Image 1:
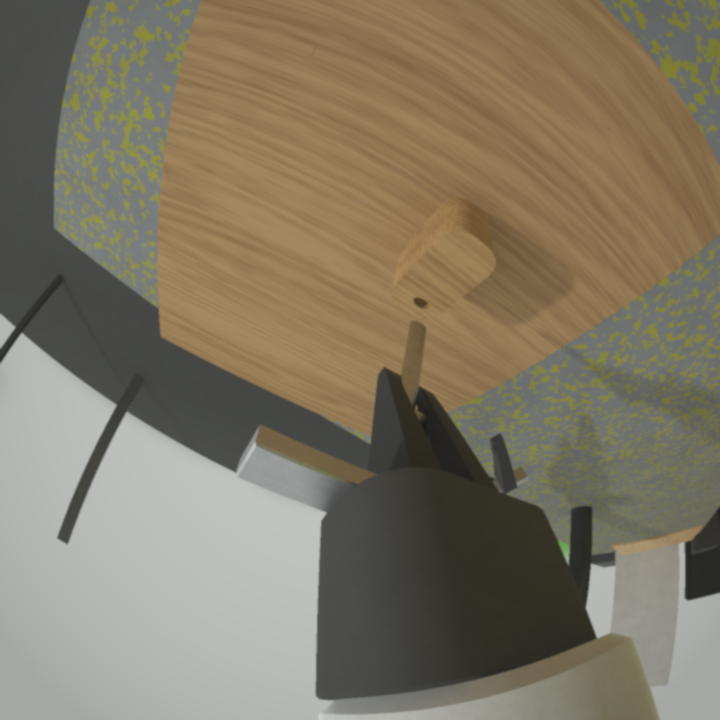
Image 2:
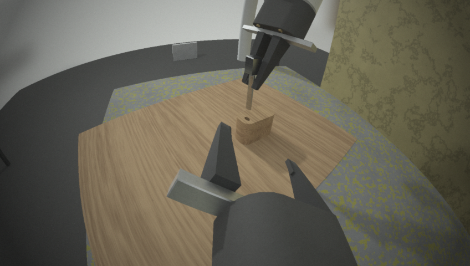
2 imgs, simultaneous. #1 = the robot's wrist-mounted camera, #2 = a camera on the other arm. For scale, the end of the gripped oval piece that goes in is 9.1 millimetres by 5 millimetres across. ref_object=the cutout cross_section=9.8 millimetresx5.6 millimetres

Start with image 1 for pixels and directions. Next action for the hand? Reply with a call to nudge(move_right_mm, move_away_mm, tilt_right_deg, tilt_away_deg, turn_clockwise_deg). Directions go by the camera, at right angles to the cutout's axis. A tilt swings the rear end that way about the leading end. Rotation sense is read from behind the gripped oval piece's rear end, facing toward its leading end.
nudge(0.0, 0.0, 0, 0, 0)
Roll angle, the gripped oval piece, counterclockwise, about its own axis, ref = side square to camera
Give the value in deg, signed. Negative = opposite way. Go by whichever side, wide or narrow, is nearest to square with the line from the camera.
-33
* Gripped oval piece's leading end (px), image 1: [418, 325]
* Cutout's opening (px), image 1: [421, 303]
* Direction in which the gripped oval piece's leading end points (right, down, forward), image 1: [0.22, -0.78, 0.59]
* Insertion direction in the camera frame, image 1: [0.22, -0.78, 0.59]
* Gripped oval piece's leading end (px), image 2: [248, 108]
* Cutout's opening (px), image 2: [247, 118]
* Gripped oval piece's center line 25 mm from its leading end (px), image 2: [250, 90]
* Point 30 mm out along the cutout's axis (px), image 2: [249, 98]
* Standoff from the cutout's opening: 16 mm
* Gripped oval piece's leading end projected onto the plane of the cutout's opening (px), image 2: [247, 118]
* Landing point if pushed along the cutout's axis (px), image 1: [421, 303]
